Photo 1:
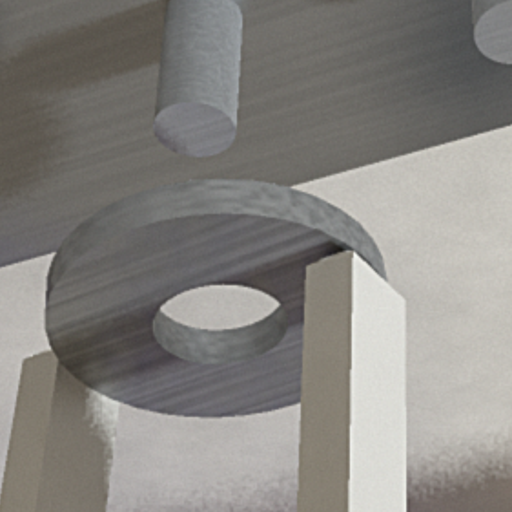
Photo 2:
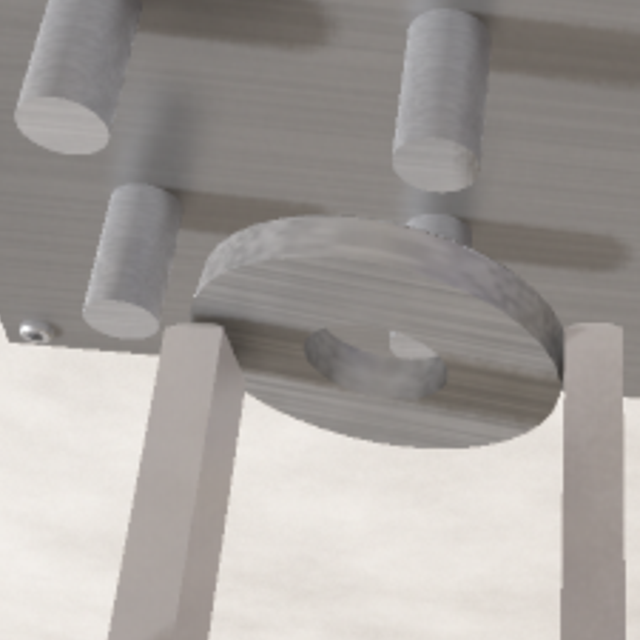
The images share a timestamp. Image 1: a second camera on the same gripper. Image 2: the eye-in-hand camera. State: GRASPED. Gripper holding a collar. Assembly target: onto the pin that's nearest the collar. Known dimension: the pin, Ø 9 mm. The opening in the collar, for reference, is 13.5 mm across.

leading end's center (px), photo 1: (219, 291)
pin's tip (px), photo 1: (194, 130)
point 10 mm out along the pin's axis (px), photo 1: (188, 202)
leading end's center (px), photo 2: (386, 322)
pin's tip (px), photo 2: (436, 165)
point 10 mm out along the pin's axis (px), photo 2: (427, 246)
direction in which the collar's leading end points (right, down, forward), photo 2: [0.14, -0.86, 0.50]
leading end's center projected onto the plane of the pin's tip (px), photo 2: (407, 147)
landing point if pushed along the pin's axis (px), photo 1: (228, 136)

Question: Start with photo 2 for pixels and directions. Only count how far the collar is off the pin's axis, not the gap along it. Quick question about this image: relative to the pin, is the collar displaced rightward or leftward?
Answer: It's displaced leftward.

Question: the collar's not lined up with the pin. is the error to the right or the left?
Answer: to the left

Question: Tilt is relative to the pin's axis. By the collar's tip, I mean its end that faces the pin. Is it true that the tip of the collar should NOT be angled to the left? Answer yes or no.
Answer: no

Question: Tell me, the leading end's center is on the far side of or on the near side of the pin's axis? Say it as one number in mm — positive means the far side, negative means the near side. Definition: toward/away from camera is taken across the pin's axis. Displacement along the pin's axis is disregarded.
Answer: -2.3

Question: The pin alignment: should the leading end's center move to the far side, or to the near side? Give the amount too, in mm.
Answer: far side, 2.3 mm

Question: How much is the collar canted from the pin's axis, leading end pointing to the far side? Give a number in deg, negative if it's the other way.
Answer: -1
